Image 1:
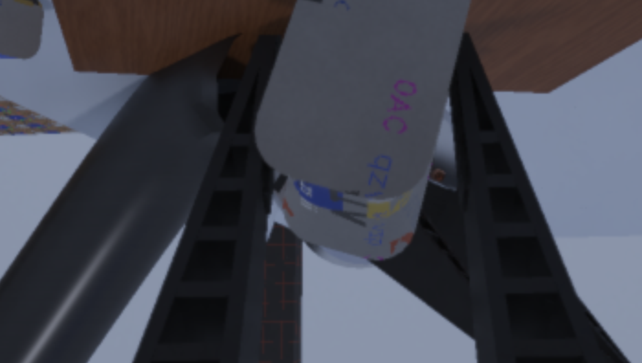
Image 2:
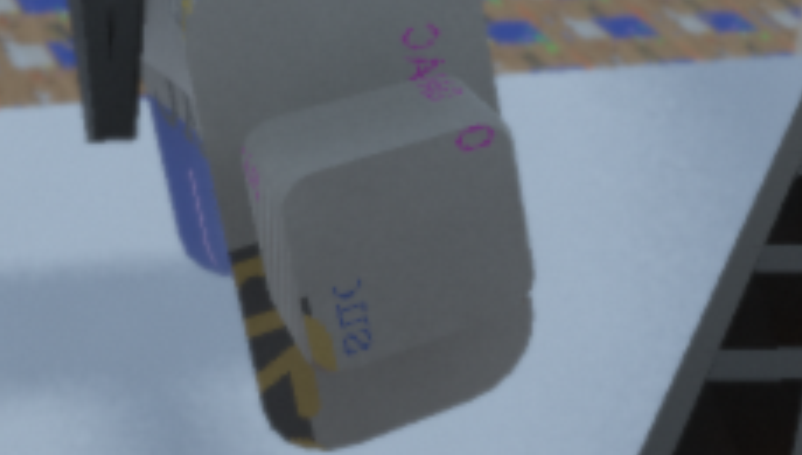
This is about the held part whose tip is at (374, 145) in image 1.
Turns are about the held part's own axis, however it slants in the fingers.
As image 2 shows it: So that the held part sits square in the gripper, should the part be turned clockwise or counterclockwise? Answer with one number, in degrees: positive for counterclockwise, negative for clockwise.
-16

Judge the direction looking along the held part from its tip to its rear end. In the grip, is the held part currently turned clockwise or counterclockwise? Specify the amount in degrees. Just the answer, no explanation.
Counterclockwise, 16°

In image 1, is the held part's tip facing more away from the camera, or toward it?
Away

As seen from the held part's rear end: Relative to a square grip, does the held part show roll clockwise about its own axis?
Yes
